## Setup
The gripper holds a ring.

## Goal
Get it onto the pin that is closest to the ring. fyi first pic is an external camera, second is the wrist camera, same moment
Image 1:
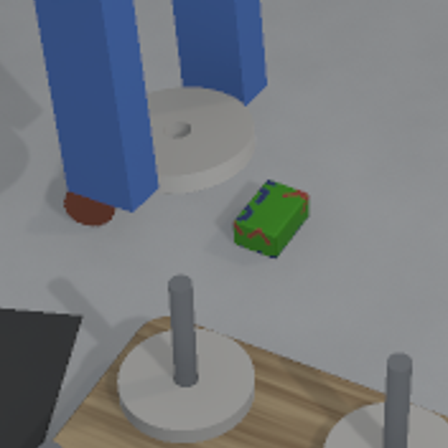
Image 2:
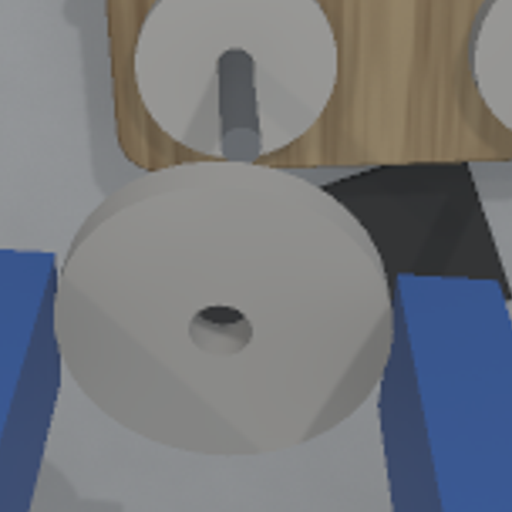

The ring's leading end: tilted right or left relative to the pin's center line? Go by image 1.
Right
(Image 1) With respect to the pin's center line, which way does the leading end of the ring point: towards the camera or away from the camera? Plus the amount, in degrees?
5.1° towards
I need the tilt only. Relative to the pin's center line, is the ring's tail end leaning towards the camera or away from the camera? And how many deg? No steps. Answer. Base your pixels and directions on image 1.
5.1° away
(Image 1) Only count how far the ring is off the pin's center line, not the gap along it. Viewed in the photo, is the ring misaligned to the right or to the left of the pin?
Right
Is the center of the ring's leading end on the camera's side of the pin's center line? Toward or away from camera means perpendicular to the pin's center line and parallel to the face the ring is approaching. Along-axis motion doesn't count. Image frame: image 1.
No
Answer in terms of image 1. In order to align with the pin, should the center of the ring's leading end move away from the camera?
No
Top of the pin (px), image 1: [180, 283]
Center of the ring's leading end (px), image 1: [179, 148]
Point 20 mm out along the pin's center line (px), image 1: [176, 230]
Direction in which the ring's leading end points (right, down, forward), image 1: [0.05, 0.81, 0.59]
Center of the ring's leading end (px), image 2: [222, 300]
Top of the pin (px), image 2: [241, 146]
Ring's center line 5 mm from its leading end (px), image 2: [220, 326]
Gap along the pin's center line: 46.2 mm
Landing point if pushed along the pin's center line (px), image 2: [218, 147]
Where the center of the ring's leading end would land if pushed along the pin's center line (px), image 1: [186, 274]
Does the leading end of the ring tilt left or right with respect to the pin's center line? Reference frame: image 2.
Right
